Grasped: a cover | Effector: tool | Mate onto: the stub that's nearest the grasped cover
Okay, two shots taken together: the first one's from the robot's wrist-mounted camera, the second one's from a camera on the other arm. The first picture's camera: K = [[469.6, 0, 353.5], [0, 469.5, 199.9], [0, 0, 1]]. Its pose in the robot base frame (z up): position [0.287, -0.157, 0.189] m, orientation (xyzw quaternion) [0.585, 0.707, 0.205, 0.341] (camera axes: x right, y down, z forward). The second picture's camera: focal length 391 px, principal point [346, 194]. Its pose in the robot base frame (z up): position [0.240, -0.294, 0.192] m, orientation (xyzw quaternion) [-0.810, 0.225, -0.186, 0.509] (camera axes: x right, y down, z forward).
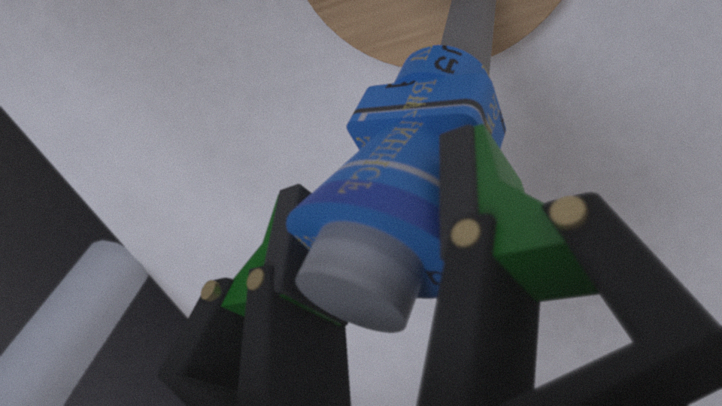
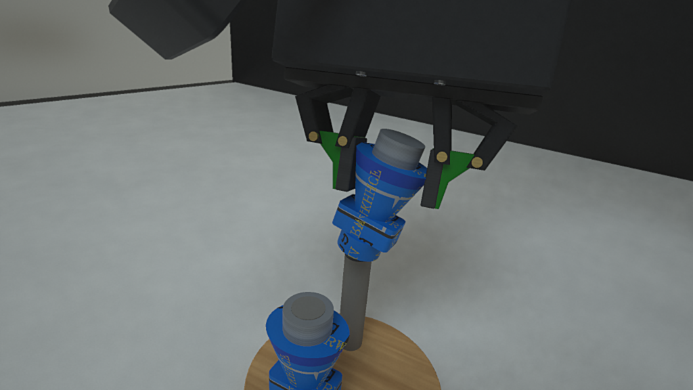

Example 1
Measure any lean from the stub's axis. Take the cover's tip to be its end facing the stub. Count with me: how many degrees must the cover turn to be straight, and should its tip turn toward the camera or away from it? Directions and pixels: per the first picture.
12 degrees, away from the camera.
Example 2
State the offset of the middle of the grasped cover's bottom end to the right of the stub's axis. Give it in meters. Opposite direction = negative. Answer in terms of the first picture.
-0.004
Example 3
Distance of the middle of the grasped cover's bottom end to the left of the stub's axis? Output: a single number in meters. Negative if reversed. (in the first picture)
0.004
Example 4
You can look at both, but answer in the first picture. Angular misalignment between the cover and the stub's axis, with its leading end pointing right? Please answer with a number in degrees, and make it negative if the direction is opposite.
8
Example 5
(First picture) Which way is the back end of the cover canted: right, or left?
It's canted left.
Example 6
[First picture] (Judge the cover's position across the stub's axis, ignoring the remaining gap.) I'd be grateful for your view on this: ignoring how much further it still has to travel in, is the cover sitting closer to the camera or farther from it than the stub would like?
closer
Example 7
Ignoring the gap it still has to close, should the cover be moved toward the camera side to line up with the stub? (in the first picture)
No
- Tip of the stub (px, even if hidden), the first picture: [459, 84]
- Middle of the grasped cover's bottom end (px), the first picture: [445, 83]
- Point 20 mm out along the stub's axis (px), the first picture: [451, 127]
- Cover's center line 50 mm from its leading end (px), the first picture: [375, 245]
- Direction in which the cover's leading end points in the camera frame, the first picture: [0.38, -0.78, 0.49]
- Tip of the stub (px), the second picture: [358, 254]
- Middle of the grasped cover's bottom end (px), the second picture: [358, 248]
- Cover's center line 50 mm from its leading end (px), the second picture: [392, 163]
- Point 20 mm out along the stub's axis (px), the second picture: [361, 222]
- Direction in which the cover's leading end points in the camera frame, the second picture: [-0.32, 0.87, 0.39]
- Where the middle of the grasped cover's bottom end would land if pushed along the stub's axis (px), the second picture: [357, 259]
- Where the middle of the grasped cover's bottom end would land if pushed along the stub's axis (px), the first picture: [448, 69]
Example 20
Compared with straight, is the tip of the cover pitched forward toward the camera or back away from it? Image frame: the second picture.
The tip is pitched forward toward the camera.
